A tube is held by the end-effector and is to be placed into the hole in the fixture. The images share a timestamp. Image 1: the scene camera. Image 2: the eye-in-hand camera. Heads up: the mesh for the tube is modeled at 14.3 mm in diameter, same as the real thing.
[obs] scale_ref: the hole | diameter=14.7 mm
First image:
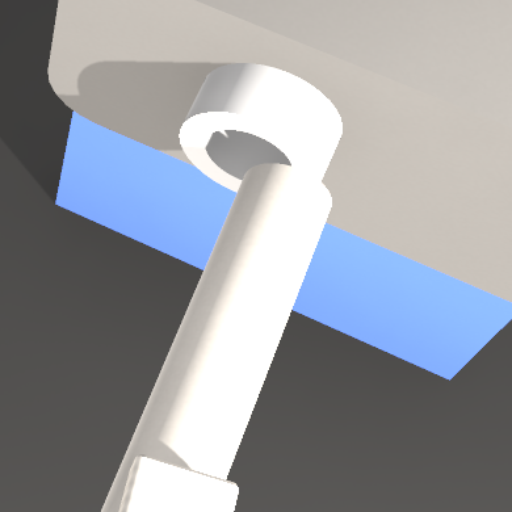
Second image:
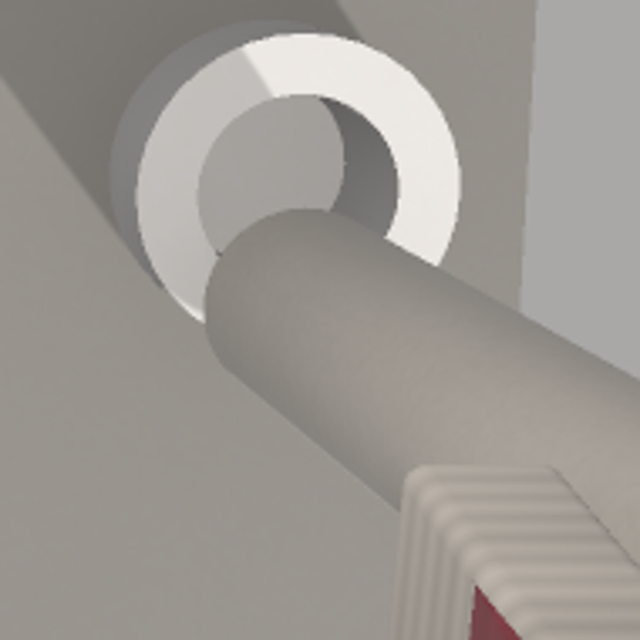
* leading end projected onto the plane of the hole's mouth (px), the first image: [293, 178]
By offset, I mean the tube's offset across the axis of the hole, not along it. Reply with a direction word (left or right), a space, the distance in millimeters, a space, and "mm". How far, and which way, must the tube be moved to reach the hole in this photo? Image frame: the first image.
left 7.7 mm
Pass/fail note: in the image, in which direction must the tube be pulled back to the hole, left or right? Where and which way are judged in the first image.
Left
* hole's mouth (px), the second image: [298, 193]
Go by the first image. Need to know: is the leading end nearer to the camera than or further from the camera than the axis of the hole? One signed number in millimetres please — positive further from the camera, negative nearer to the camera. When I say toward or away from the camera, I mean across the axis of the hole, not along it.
+0.3
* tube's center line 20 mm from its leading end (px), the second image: [407, 377]
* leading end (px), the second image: [300, 304]
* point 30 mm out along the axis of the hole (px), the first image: [176, 312]
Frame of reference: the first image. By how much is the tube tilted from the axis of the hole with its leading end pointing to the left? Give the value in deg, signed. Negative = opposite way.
+2
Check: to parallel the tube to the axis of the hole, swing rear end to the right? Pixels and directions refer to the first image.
no
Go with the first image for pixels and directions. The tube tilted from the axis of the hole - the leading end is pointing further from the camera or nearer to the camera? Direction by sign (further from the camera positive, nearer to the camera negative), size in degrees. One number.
+4
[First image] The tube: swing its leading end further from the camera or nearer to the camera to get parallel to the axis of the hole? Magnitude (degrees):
4 degrees nearer
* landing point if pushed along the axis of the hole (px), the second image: [289, 296]
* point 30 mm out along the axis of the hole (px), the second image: [431, 275]
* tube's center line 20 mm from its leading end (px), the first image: [246, 293]
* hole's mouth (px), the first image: [248, 158]
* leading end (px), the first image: [287, 192]
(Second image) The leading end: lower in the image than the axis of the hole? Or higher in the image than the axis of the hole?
lower
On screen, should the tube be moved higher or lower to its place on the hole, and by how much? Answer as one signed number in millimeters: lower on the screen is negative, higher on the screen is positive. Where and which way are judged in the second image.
+7.7 mm
